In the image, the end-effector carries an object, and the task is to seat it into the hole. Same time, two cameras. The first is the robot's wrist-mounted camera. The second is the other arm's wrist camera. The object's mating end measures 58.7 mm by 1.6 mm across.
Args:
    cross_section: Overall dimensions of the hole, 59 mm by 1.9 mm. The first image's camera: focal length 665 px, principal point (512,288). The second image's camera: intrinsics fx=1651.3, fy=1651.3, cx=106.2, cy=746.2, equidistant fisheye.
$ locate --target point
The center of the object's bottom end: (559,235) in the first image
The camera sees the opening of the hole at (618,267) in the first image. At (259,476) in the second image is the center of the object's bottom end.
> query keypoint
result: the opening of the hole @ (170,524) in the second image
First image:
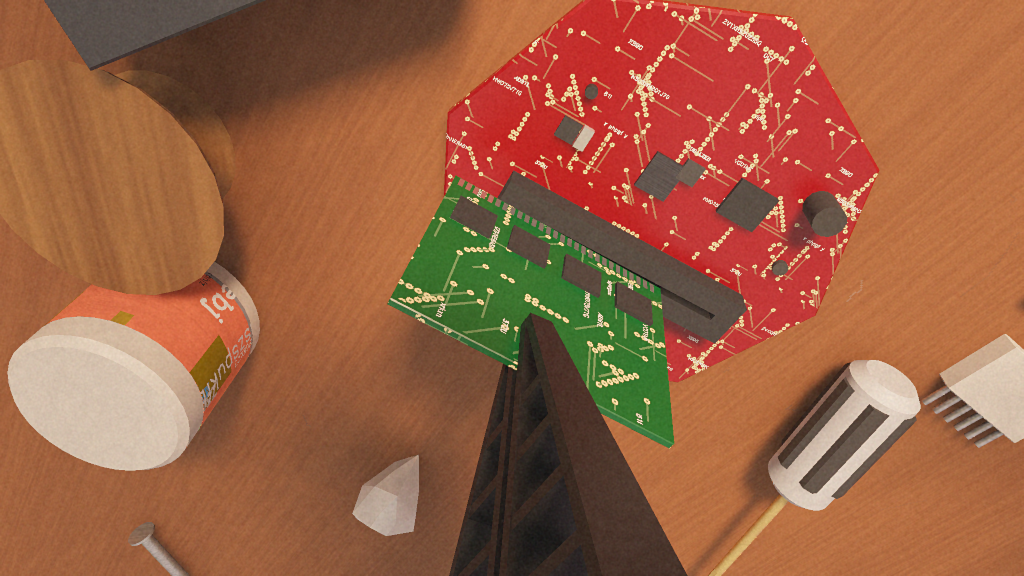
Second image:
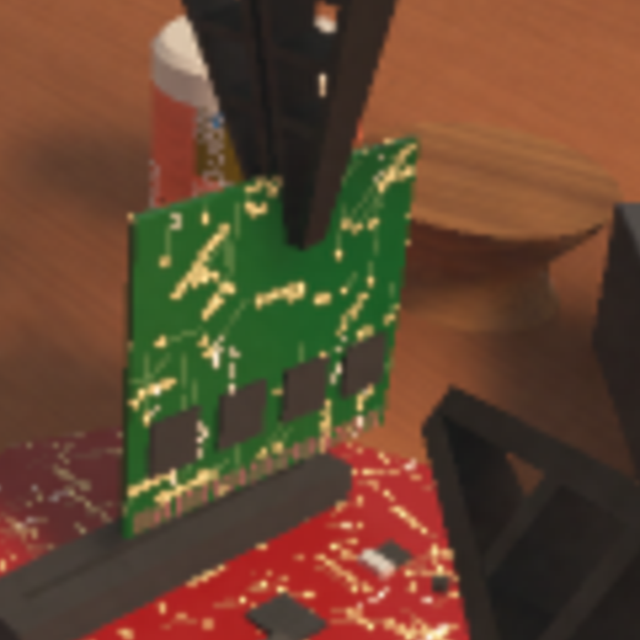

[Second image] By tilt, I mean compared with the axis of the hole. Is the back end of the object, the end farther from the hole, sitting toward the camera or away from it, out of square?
Away from it
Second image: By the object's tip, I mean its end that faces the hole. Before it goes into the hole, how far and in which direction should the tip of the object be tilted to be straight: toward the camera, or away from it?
2° away from the camera
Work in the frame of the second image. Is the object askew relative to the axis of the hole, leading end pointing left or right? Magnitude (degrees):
1° left
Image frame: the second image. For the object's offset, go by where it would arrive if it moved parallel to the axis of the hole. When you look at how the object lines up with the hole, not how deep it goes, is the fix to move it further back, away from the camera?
No
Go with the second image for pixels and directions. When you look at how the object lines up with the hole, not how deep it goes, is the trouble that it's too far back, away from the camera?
Yes
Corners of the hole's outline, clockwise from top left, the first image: (522,212), (713,314), (708,319), (518,218)
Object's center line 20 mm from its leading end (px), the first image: (552,277)
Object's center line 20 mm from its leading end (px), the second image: (268,371)
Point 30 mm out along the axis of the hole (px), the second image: (173,364)
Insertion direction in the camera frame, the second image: [0.01, 0.72, 0.69]
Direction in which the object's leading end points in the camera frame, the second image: [-0.02, 0.74, 0.68]
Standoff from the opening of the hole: 2.2 mm
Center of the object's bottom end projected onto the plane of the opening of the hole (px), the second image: (258,487)
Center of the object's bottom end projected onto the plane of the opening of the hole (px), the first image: (559,231)
